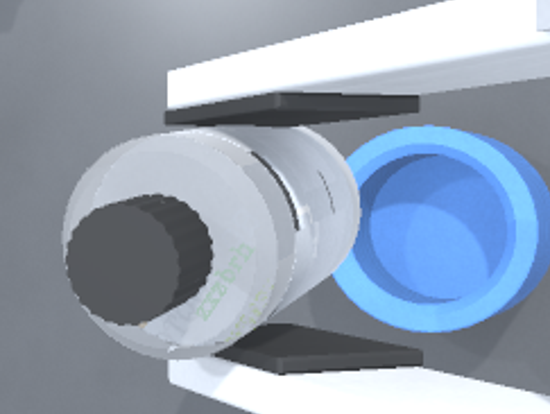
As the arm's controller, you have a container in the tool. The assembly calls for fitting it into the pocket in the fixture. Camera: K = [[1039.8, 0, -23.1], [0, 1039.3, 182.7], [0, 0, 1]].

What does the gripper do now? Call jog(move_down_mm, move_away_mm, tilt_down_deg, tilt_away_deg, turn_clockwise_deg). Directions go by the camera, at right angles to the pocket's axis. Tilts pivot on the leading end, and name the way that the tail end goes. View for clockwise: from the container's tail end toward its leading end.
jog(5.9, -11.0, -6, 6, 0)
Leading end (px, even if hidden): (272, 206)
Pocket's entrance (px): (421, 229)
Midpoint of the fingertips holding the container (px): (226, 226)
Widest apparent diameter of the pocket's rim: 160 px
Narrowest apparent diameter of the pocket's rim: 151 px
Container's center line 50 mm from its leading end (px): (166, 247)
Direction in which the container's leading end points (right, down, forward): [0.52, -0.09, 0.85]
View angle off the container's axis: 17°
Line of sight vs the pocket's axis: 15°

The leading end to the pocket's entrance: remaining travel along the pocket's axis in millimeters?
Can't tell exactly from nearly end-on: about 35 to 59 mm. A look from the side would help.
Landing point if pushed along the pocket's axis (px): (365, 203)
